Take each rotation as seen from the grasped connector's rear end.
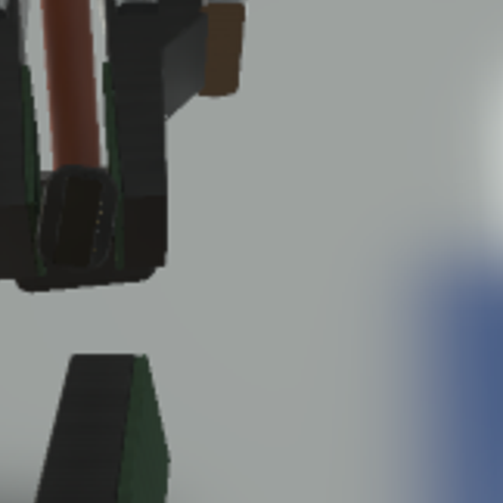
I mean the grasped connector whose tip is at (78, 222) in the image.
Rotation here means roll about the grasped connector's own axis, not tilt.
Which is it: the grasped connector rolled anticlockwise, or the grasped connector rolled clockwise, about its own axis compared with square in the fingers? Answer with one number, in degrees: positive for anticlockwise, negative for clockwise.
13
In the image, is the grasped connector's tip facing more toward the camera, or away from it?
Toward
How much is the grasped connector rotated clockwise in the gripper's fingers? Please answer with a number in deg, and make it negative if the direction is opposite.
-13
